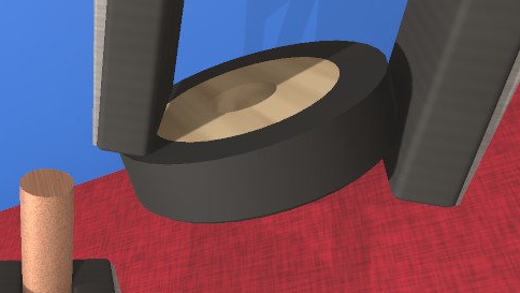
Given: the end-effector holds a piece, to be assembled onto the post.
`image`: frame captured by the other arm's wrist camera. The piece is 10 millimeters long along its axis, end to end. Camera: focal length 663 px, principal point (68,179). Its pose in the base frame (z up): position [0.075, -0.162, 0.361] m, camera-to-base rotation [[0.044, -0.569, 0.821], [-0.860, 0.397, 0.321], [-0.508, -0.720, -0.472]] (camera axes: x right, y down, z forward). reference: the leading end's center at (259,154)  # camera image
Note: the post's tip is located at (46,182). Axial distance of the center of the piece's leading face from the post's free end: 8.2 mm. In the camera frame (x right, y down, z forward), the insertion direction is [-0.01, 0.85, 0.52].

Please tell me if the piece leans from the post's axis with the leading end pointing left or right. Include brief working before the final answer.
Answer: Leading end at (259,154)
10 mm back along its center line: (241,97)
If it were straight, that would be at (270,96)
The difference has a component of 27.0 px left
At about 6.72 px/mm, that's 27.0 / 6.72 = 4.0 mm
Its rear end leans asin(4.0 / 10) = 24° that way, so its leading end points right
Answer: Right

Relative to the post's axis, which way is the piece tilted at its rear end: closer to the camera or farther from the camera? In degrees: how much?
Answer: Farther, 5 degrees

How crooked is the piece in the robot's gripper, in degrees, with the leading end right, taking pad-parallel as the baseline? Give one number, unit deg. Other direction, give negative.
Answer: 26

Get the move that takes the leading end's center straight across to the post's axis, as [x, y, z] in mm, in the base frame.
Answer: [2.6, 29.2, 17.5]

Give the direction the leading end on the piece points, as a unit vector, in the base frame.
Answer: [-0.17, 0.13, -0.98]

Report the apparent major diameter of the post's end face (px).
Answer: 54 px

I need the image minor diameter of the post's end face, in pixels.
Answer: 29 px

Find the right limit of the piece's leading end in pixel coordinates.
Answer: (396,114)

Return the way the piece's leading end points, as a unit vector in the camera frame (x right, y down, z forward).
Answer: [0.37, 0.85, 0.36]

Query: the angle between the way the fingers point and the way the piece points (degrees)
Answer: 26 degrees

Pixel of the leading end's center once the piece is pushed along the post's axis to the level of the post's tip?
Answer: (251,197)
